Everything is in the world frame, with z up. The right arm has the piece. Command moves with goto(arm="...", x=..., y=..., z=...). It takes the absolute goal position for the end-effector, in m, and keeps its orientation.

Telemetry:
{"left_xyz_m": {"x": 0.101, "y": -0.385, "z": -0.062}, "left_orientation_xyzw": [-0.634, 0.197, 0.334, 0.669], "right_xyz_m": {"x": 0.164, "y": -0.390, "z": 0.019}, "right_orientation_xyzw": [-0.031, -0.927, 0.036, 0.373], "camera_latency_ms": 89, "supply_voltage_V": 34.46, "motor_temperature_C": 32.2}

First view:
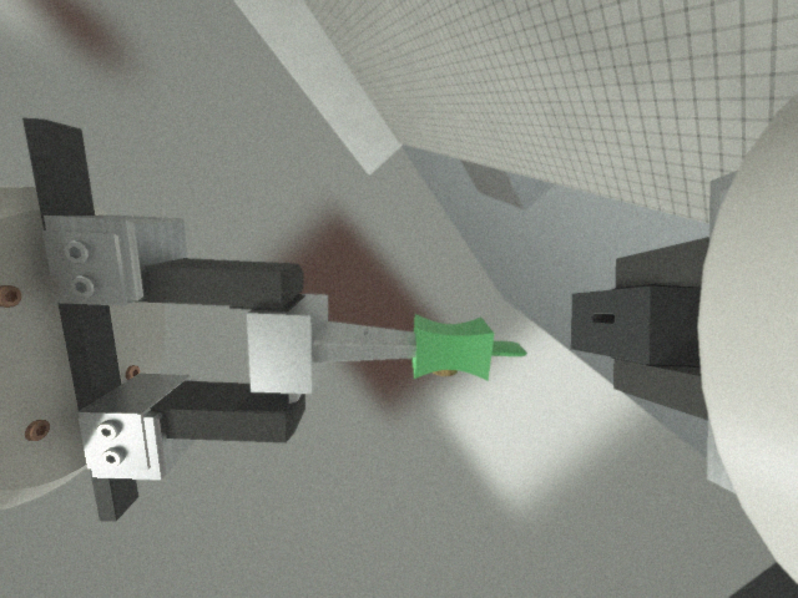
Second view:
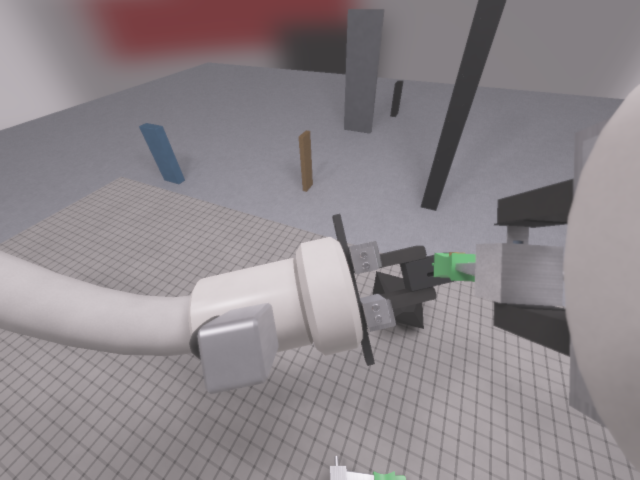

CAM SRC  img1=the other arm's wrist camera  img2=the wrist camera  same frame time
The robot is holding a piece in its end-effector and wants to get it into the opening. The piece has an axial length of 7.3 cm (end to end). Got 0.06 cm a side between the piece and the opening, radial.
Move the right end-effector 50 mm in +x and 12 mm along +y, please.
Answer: goto(arm="right", x=0.214, y=-0.378, z=0.019)
